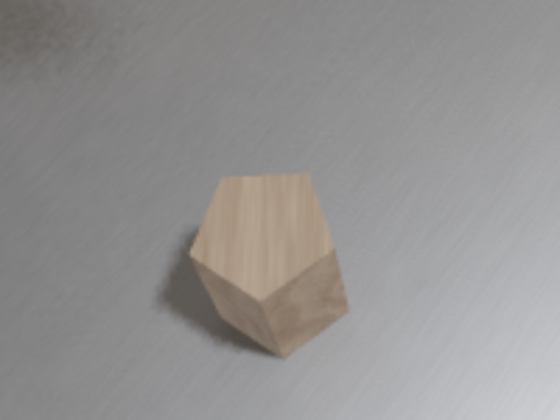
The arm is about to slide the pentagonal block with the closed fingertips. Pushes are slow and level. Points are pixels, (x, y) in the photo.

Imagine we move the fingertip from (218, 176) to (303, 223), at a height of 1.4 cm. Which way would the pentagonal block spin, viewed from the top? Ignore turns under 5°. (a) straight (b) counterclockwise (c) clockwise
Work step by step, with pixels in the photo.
In the photo, it goes mostly right.
The center of mass is at (275, 264). Projected to the push's height, it's at (279, 276).
The push's line passes above the center of mass.
Pushing right, above the center of mass, turns it clockwise.
Answer: c
